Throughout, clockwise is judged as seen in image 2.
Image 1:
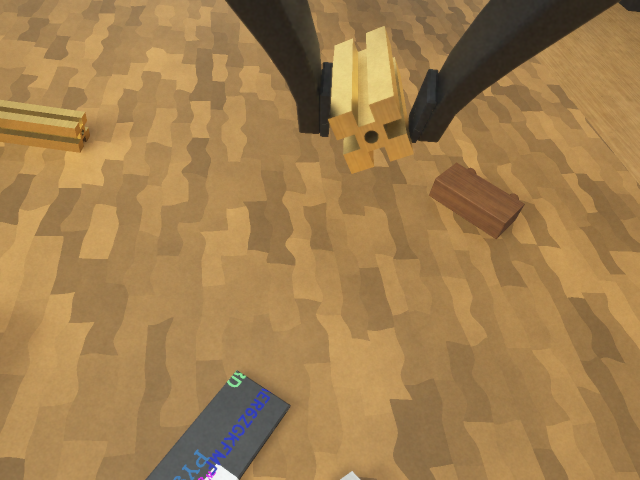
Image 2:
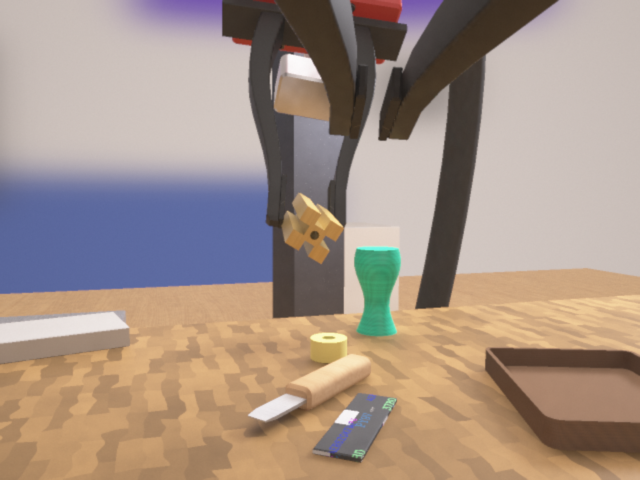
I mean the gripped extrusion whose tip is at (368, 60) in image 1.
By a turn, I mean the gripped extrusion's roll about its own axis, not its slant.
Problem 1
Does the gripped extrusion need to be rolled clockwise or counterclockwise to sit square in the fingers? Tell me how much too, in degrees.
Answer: Counterclockwise, 25°
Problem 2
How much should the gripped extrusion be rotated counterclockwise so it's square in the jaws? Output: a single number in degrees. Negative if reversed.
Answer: 25
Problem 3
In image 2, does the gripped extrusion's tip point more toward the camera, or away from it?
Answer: Toward
